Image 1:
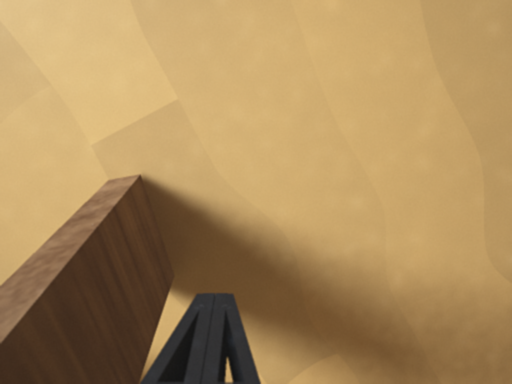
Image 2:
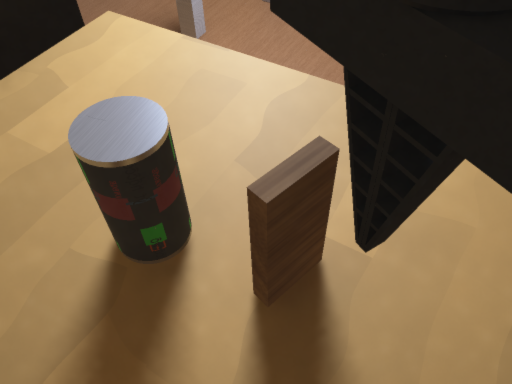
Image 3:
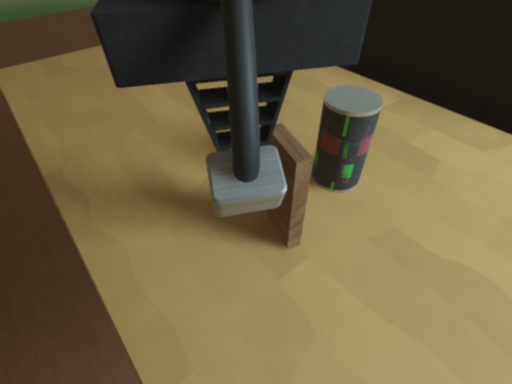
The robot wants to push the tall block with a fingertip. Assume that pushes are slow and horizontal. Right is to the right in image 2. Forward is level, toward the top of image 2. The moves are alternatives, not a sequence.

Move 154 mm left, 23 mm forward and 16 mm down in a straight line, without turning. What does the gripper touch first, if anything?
The tall block

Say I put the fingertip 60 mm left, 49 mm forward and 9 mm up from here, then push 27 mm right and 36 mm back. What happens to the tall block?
It starts to tip over.

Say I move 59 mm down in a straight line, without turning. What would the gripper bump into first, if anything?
Nothing
